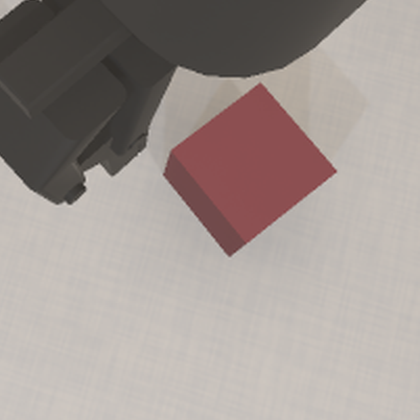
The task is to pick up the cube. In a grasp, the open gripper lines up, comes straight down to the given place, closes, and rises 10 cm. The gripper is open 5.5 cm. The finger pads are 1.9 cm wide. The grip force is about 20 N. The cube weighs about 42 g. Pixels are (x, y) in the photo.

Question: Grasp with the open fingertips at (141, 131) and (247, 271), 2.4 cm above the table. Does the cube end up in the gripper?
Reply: Yes
